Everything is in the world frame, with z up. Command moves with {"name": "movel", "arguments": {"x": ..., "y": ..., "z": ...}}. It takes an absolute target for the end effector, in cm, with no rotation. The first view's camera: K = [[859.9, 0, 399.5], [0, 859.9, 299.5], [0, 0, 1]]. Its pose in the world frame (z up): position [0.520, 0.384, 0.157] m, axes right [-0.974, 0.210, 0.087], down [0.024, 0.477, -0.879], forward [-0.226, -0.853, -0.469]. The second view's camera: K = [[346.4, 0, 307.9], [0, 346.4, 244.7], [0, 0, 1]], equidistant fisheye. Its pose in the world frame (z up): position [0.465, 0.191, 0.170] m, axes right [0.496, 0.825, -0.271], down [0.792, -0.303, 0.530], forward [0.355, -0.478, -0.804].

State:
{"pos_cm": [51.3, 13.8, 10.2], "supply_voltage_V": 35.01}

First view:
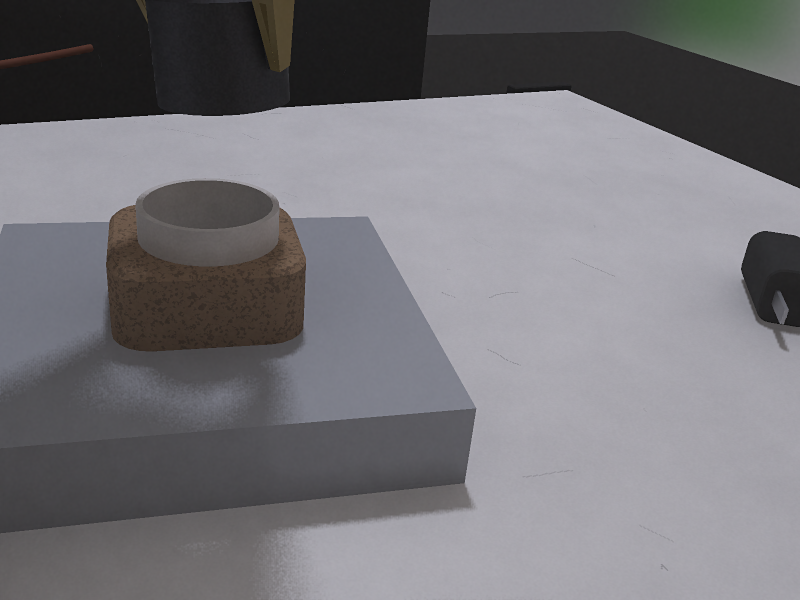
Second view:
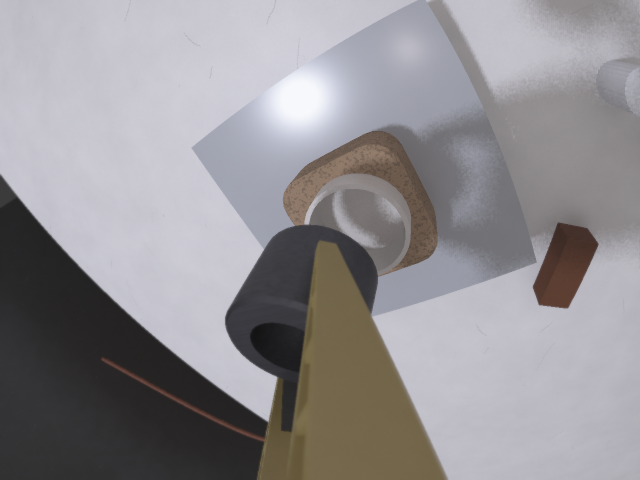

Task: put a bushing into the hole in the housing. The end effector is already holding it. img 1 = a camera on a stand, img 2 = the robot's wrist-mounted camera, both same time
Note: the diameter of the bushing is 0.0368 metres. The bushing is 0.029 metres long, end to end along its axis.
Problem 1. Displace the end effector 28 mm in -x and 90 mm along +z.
{"name": "movel", "arguments": {"x": 48.5, "y": 13.8, "z": 19.2}}

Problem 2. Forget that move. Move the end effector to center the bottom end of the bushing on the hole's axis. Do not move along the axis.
{"name": "movel", "arguments": {"x": 51.8, "y": 14.3, "z": 10.2}}
